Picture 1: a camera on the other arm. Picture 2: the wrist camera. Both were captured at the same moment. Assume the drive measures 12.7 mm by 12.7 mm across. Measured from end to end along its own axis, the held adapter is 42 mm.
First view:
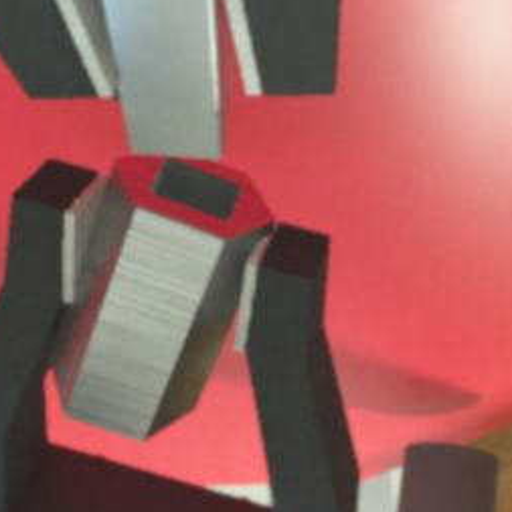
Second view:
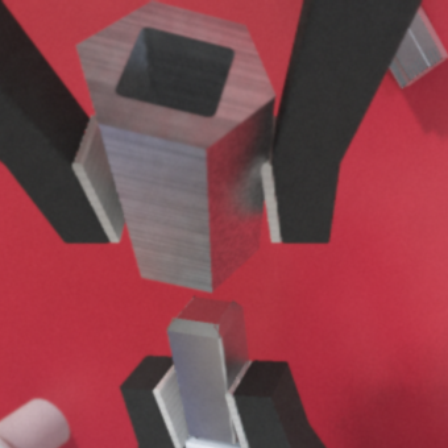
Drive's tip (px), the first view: (183, 128)
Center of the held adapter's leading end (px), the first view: (197, 188)
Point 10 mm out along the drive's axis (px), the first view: (188, 169)
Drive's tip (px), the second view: (204, 310)
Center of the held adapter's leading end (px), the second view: (192, 235)
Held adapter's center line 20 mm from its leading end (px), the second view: (186, 172)
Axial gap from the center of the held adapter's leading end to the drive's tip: 16.9 mm
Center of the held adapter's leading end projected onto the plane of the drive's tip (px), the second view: (203, 306)
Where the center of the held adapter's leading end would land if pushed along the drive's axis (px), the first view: (190, 121)
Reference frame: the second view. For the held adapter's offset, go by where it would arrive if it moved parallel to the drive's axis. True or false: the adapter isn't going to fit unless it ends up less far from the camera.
True
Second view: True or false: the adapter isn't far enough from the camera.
False
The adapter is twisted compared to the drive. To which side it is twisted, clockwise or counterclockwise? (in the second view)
Counterclockwise
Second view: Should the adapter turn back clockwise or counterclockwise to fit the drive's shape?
clockwise
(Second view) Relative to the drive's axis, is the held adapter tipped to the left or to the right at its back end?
Right
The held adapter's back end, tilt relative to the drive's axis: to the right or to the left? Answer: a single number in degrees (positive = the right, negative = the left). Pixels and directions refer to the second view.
2
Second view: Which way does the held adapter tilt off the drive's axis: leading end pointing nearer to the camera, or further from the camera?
Further
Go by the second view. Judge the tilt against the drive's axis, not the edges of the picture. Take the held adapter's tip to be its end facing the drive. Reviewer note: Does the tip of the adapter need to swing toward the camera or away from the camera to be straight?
The tip needs to swing 33° toward the camera.
